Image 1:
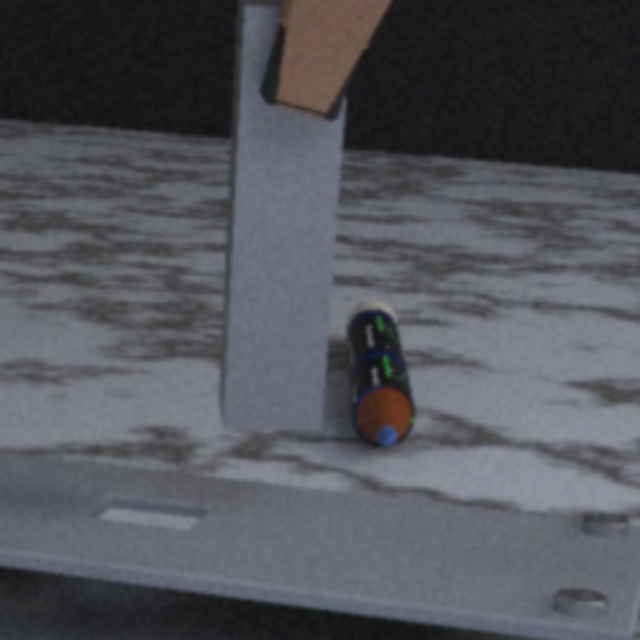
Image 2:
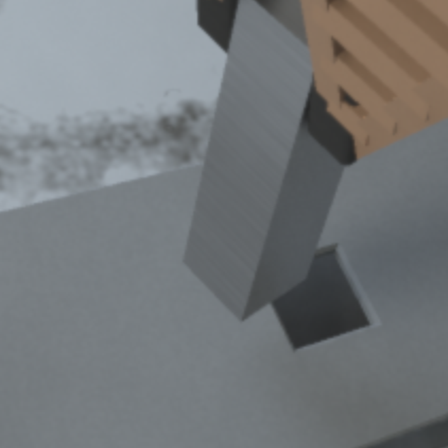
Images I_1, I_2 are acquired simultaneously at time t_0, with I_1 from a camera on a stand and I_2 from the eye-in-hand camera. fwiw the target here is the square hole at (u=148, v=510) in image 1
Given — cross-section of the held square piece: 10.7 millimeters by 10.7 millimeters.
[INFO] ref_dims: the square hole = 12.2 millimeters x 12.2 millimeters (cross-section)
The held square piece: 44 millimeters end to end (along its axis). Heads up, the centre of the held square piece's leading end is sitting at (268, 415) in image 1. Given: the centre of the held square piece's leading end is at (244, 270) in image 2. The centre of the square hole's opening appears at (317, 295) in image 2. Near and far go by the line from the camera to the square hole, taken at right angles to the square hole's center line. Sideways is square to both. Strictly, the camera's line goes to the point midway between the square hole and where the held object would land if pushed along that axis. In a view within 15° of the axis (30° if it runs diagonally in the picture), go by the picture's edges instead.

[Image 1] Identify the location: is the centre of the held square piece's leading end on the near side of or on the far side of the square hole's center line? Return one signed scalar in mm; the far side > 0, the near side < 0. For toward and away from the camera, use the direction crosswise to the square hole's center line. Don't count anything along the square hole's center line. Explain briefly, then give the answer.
Image 1: leading end at (268, 415), square hole at (148, 510)
Image 2: leading end at (244, 270), square hole at (317, 295)
Let g be the gap along the axis, d the offset away from image 1's camera, and s the offset to the right in image 1
s ≈ 12.9 mm
In image 1 it looks 11.3 mm out along the axis: 0.97 g + 0.24 d - 0.01 s = 11.3
In image 2 it looks -9.2 mm across the axis (right is positive): 0.89 d - 0.46 s = -9.2
Solving: g = 12.7 mm, d = -3.7 mm
Answer: -3.7
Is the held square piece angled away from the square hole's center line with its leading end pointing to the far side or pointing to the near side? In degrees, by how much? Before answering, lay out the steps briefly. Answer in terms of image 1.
If it were straight, the held square piece would be seen about 79° from end-on
It's seen about 73° from end-on
Its upper end leans 79 - 73 = 6° to the near side, so its leading end points to the far side
Answer: 6° to the far side
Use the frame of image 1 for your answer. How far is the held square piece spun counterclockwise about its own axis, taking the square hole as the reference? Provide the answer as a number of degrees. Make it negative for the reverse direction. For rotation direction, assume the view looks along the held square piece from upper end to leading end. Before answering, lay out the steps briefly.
Across its leading end, its midline runs from (220, 414) to (316, 416)
Matched to the square hole, that would run from (222, 410) to (316, 420)
So it's rolled about 17° counterclockwise
Answer: 17
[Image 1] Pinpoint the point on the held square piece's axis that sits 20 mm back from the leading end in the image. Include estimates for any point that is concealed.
(279, 235)
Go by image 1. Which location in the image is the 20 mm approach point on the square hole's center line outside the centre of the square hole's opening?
(159, 337)
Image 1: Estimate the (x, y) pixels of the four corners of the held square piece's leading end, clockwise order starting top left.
(218, 400), (312, 402), (321, 430), (223, 429)
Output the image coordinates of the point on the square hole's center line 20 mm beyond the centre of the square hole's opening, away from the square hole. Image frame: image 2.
(358, 216)
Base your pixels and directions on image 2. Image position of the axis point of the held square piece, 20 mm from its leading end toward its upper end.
(274, 164)
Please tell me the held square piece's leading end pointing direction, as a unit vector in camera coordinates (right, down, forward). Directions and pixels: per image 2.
[-0.19, 0.66, 0.72]
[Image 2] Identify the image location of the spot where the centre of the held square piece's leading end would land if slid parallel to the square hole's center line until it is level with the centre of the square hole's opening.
(225, 318)
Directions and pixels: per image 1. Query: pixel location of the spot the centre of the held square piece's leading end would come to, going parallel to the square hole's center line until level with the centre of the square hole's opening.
(259, 525)
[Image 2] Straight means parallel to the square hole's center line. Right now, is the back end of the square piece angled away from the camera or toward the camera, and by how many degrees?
Away from the camera, 4 degrees
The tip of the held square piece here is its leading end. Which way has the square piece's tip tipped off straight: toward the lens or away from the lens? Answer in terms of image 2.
Toward the lens, by 4°.
